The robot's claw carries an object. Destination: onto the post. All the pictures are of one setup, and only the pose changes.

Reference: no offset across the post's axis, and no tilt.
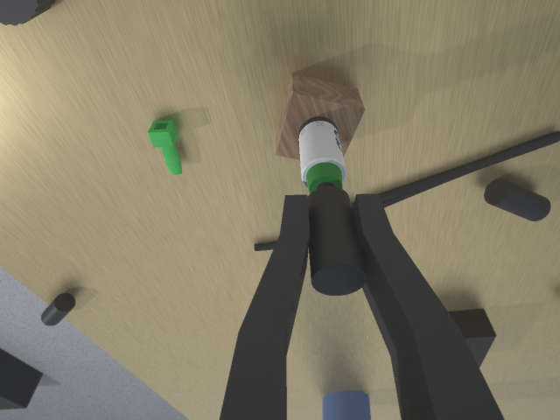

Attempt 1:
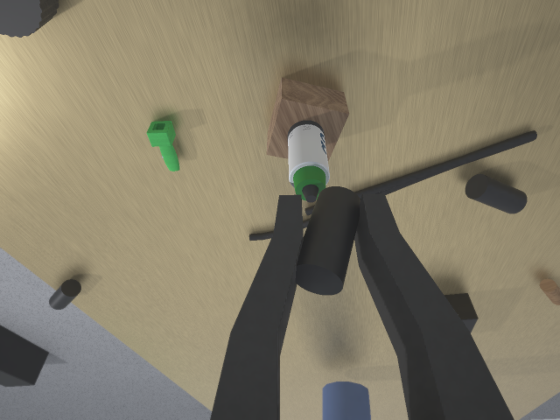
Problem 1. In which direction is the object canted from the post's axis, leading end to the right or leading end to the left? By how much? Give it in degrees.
Right, 18.2 deg
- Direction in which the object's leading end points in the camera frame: [0.32, -0.71, 0.63]
